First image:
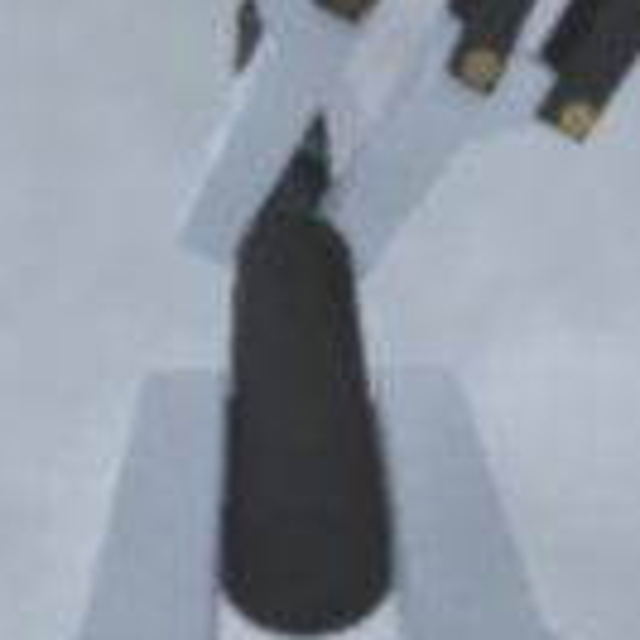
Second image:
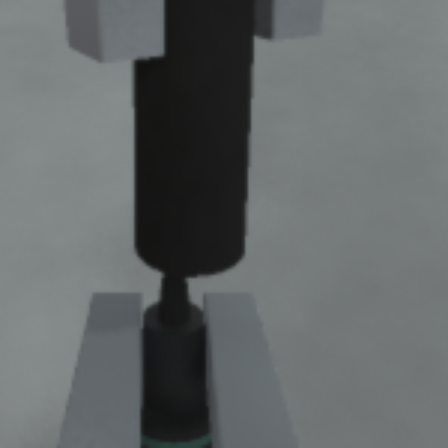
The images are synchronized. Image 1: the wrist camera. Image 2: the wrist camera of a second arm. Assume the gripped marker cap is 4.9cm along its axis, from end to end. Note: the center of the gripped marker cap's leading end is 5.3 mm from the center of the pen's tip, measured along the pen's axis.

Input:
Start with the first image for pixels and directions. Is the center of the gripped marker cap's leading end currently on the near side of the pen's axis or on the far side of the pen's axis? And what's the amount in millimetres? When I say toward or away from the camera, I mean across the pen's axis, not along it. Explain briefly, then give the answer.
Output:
The first image: leading end at (293, 262), pen at (282, 280)
The second image: leading end at (189, 249), pen at (174, 262)
Let g be the gap along the axis, d the offset away from the first image's camera, and s the offset to the right in the first image
s ≈ 1.4 mm
In the first image it looks -2.1 mm out along the axis: 0.54 g + 0.84 d - 0.01 s = -2.1
In the second image it looks 1.7 mm out along the axis: 0.87 g + 0.42 d - 0.27 s = 1.7
Solving: g = 5.2 mm, d = -5.8 mm
So: 5.8 mm to the near side
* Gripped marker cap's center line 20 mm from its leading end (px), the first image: (297, 362)
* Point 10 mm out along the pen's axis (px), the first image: (284, 325)
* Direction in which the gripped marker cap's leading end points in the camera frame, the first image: [-0.02, -0.38, 0.93]
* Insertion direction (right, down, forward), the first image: [-0.02, -0.38, 0.93]
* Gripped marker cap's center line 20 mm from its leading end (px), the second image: (192, 107)
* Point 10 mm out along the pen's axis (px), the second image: (175, 199)
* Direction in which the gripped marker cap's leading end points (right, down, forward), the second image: [0.00, 0.95, 0.31]
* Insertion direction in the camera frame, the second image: [0.00, 0.95, 0.31]
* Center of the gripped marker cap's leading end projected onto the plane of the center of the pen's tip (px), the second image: (189, 284)
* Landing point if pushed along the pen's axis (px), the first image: (292, 239)
